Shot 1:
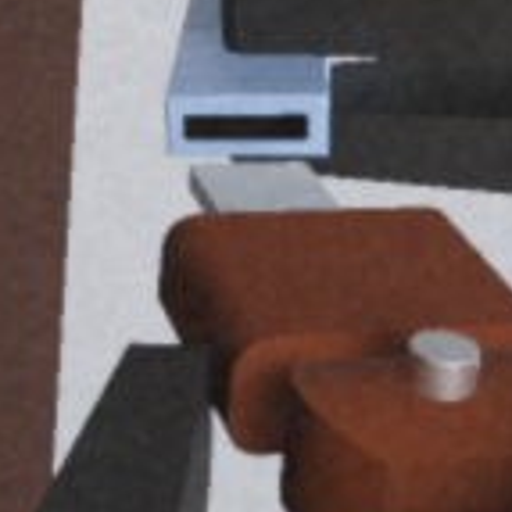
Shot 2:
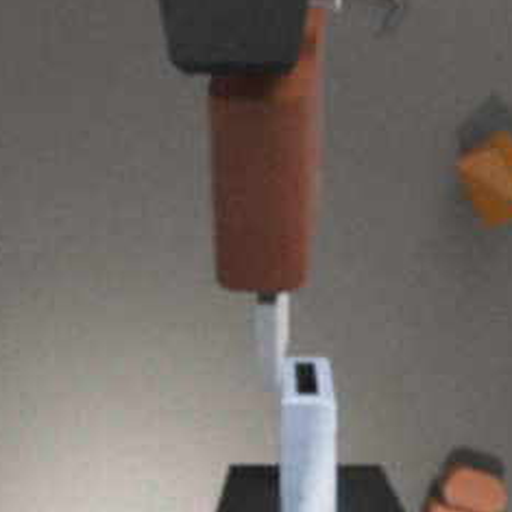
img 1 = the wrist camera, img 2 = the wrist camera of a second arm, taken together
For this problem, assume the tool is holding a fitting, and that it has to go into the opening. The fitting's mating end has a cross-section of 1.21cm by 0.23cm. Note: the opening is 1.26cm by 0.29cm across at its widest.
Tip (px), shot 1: [245, 173]
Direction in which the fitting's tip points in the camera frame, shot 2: [0.02, 0.88, 0.48]
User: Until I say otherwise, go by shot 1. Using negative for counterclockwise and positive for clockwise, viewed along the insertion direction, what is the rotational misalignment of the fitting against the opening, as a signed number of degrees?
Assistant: +7°
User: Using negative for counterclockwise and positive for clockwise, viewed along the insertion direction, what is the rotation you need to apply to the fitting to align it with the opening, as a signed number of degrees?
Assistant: -7°
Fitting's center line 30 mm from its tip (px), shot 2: [270, 149]
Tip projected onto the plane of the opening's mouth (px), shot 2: [273, 377]
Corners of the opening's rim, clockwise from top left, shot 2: [293, 361], [315, 361], [319, 395], [296, 395]
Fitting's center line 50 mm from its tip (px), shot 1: [434, 441]
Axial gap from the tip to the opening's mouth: 2.1 mm
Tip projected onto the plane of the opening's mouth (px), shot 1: [246, 164]
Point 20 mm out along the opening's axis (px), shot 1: [234, 213]
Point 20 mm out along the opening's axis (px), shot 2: [306, 221]
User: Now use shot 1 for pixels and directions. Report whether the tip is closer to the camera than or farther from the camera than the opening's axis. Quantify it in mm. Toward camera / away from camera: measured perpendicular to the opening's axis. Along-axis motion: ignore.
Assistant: Farther, 4.0 mm
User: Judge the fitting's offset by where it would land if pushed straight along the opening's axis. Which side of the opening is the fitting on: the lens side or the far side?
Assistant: the far side
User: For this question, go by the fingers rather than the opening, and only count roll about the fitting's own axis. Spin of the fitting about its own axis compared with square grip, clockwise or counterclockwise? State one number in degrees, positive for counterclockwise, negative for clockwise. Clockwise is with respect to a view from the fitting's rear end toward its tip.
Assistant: -5
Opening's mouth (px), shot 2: [305, 377]
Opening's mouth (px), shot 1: [246, 127]
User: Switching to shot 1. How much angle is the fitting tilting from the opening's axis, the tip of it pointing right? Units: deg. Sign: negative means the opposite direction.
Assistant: -19
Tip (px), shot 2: [274, 361]
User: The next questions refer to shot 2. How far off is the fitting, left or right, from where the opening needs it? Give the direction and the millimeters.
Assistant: 4.0 mm left
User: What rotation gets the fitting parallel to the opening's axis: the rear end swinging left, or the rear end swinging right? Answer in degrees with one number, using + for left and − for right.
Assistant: 0
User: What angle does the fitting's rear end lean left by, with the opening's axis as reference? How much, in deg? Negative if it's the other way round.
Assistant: 0
